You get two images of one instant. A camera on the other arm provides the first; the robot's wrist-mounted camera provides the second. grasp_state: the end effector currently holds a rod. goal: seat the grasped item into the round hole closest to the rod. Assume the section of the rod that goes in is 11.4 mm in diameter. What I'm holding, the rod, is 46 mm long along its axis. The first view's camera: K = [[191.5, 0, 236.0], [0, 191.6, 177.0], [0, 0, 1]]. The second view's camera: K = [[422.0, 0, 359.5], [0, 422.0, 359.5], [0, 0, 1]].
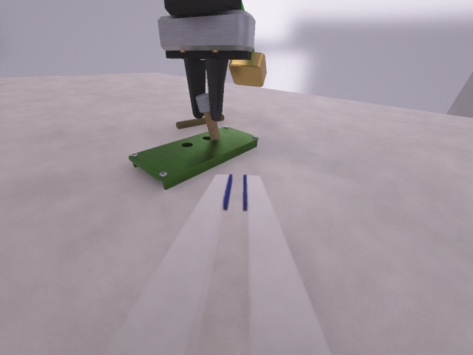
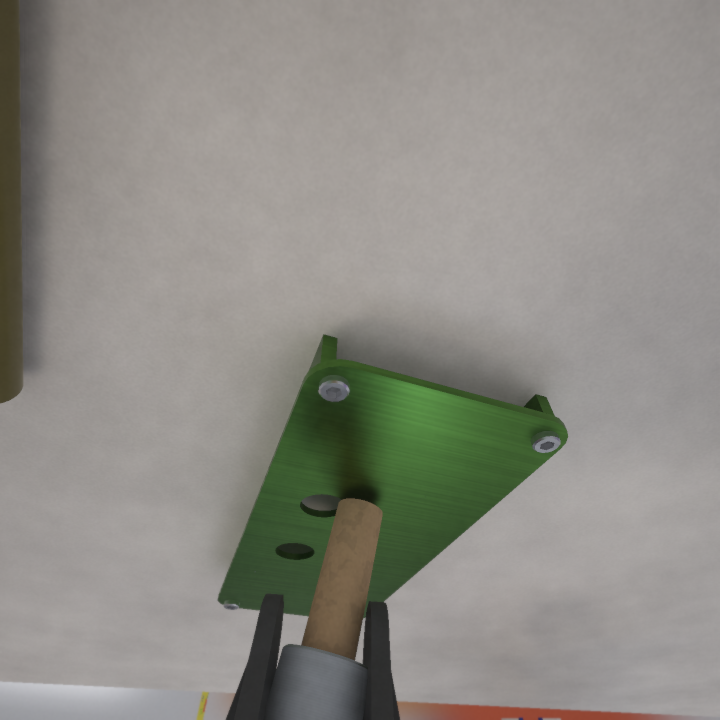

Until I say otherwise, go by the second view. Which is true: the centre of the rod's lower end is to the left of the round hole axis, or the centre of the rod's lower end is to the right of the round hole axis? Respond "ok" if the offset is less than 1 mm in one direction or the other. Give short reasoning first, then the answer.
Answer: Tip at (360, 509), round hole at (322, 506)
Gap along the axis ≈ 1.5 mm
Pushed straight in, it lands at (360, 503)
Its miss has a component of 37.4 px to the right
Scale that way ≈ 3.92 px/mm
Offset = 37.4 / 3.92 = 9.5 mm
So: Right

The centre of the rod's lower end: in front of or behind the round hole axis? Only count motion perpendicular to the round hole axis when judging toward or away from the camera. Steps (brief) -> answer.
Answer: The second view: tip at (360, 509), round hole at (322, 506)
The first view: tip at (215, 137), round hole at (207, 138)
Let g be the gap along the axis, d the offset away from the second view's camera, and s the offset to the right in the second view
s ≈ 9.5 mm
In the second view it looks 0.3 mm out along the axis: 0.88 g + 0.48 d - 0.02 s = 0.3
In the first view it looks 0.2 mm out along the axis: 0.93 g - 0.31 d - 0.18 s = 0.2
Solving: g = 1.5 mm, d = -1.7 mm
So: In front

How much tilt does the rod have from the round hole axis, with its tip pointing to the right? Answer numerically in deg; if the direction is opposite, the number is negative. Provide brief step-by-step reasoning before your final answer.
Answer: Tip at (360, 509)
30 mm back along its center line: (328, 648)
If it were straight, that would be at (360, 650)
The difference has a component of 31.6 px to the left
At about 4.94 px/mm, that's 31.6 / 4.94 = 6.4 mm
Its back end leans asin(6.4 / 30) = 12° that way, so its tip points to the right
So: 12

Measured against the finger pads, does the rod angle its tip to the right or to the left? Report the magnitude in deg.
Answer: Right, 10°

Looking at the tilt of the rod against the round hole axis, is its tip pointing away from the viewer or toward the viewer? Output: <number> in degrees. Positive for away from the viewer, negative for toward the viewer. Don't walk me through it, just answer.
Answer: -6

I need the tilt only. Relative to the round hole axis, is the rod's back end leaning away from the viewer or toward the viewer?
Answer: Away
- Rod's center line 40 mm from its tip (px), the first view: (205, 101)
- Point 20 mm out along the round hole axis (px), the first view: (206, 120)
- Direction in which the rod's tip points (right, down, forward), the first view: [0.19, 0.82, 0.54]
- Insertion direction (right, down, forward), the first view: [-0.05, 0.84, 0.54]
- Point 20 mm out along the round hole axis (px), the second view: (317, 590)
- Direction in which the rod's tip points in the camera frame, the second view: [0.22, -0.72, 0.65]
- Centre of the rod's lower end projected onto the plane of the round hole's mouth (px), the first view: (215, 139)
